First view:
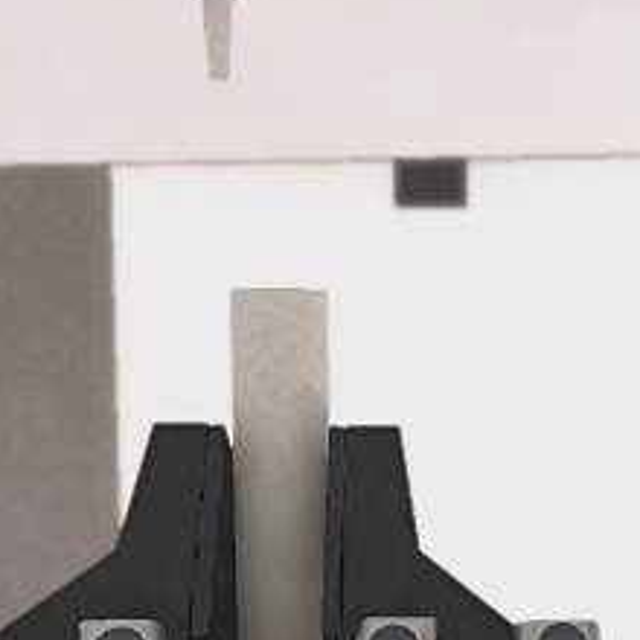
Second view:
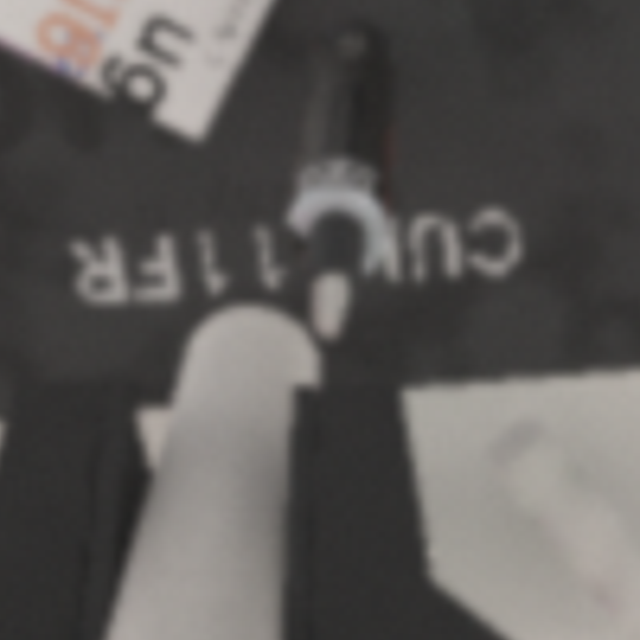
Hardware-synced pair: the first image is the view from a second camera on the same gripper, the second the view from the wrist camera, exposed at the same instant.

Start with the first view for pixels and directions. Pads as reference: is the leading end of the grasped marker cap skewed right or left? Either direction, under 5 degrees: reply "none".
none
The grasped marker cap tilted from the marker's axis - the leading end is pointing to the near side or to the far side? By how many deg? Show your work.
Leading end at (279, 289)
30 mm back along its center line: (284, 577)
If it were straight, that would be at (281, 577)
The difference has a component of 0.1 px to the far side
At about 1.97 px/mm, that's 0.1 / 1.97 = 0.1 mm
Its back end leans asin(0.1 / 30) = 0° that way
Answer: 0 degrees
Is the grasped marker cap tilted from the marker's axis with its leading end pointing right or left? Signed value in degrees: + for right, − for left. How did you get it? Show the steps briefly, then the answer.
Leading end at (279, 289)
30 mm back along its center line: (284, 577)
If it were straight, that would be at (281, 577)
The difference has a component of 2.5 px right
At about 9.76 px/mm, that's 2.5 / 9.76 = 0.3 mm
Its back end leans asin(0.3 / 30) = 1° that way, so its leading end points left
Answer: -1
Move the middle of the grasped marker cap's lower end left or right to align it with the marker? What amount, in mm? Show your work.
Leading end at (279, 289), marker at (218, 81)
Gap along the axis ≈ 19.2 mm
Pushed straight on, it lands at (277, 97)
Its miss has a component of 58.6 px right
Scale that way ≈ 10.64 px/mm
Offset = 58.6 / 10.64 = 5.5 mm
Answer: 5.5 mm left
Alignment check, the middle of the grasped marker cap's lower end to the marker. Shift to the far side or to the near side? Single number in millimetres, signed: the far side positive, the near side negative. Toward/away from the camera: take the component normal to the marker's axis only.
-5.4
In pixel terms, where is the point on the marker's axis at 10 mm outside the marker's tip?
(220, 189)
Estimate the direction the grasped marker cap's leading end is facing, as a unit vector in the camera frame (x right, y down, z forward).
[0.01, -0.99, -0.11]
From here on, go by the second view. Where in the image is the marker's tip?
(328, 327)
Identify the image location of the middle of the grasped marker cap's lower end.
(253, 363)
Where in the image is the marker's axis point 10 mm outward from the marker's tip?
(322, 378)
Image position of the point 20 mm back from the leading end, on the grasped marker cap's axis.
(226, 494)
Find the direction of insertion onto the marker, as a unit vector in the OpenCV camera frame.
[-0.11, -0.50, 0.86]
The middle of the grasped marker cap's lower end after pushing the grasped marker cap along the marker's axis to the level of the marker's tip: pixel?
(271, 264)
